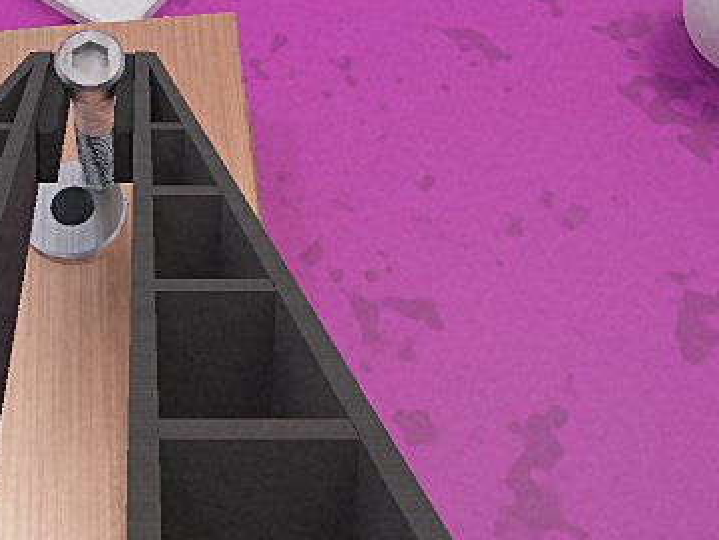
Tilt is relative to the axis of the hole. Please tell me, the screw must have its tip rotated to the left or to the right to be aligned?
To the right.
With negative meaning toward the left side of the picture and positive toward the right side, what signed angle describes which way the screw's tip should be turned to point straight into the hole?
+3°
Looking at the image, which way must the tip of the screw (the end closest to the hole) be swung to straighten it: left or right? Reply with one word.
right
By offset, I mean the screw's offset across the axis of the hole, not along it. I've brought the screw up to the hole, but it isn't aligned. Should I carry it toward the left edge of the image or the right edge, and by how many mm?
The left edge, 4.2 mm
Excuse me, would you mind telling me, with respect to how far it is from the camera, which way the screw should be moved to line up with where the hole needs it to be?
Nearer the camera
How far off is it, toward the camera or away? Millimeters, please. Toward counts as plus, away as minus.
-3.6 mm
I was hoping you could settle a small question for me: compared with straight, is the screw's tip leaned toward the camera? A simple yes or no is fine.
No
